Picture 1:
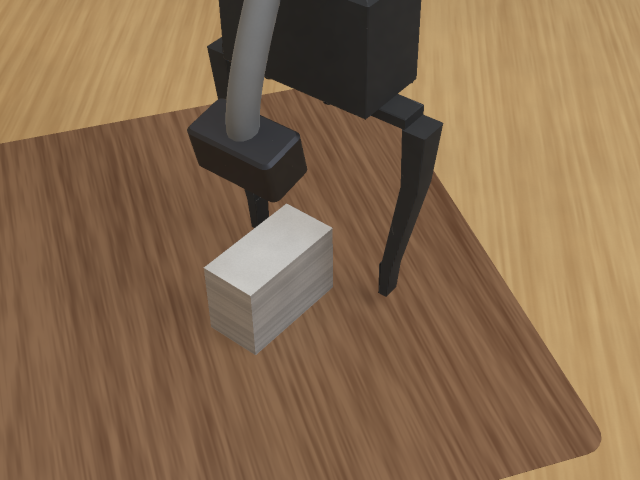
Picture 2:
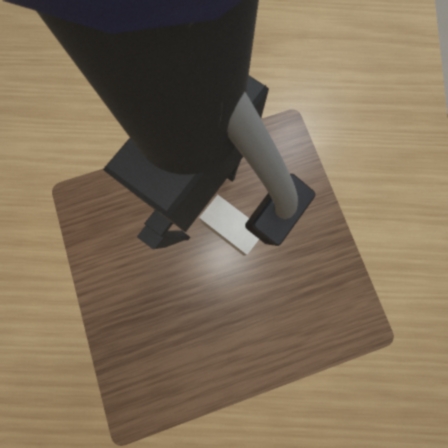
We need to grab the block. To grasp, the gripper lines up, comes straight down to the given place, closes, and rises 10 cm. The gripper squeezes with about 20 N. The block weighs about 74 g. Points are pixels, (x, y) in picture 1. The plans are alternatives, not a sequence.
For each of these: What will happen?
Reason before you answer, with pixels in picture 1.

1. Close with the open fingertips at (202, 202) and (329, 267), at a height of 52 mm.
Way in: clear.
Between the pads: nothing. They close 10 mm short of it.
Answer: The fingers miss it, and close on air.

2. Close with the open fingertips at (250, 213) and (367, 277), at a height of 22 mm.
Way in: clear.
The fingers overlap it by 20 mm from their tips.
Width at the pads: 30 mm
Once gripped, the pads press on it head-on.
Weight: about 74 g
Center of mass: (271, 277), 30 mm horizontally from the middle of where it's gripped
The pads can hold that.
Answer: It's held firmly, and lifts cleanly.

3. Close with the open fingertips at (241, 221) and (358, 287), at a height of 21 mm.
Way in: clear.
The fingers overlap it by 21 mm from their tips.
Width at the pads: 30 mm
Once gripped, the pads press on it head-on.
Weight: about 74 g
Center of mass: (271, 277), 23 mm horizontally from the middle of where it's gripped
The pads can hold that.
Answer: It's held firmly, and lifts cleanly.

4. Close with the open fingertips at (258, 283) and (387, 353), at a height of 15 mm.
Way in: a finger hits the block at (249, 249).
Answer: A finger hits the block on the way in.

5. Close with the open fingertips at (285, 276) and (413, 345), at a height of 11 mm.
Way in: a finger hits the block at (276, 237).
Answer: A finger hits the block on the way in.
